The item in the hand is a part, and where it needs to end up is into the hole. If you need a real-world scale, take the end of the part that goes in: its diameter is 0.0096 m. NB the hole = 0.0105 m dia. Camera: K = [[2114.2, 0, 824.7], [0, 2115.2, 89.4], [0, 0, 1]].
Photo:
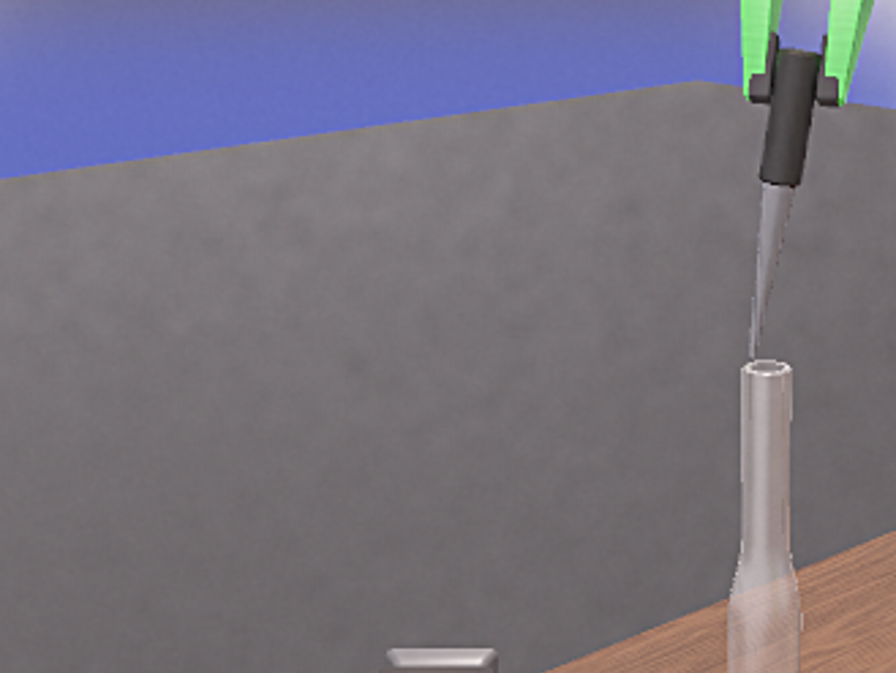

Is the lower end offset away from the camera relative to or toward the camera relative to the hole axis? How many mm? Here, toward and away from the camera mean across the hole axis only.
Can't tell exactly from this view: somewhere between 9 mm toward and 4 mm away. I'd look again from closer, or from another side.
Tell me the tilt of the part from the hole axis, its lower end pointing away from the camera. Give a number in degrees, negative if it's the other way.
-3
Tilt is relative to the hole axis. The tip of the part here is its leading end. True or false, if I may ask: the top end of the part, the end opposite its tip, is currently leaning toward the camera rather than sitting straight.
False
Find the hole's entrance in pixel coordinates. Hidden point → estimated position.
(766, 367)
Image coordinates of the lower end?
(751, 356)
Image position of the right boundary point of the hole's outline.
(784, 367)
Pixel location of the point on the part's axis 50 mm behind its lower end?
(778, 193)
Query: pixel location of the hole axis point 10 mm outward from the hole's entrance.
(767, 334)
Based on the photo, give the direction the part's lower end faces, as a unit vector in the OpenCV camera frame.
[-0.16, 0.98, 0.09]
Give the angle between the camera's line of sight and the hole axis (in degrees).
74°
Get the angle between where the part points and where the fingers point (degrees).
26°
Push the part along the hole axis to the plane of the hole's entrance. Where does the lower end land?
(751, 366)
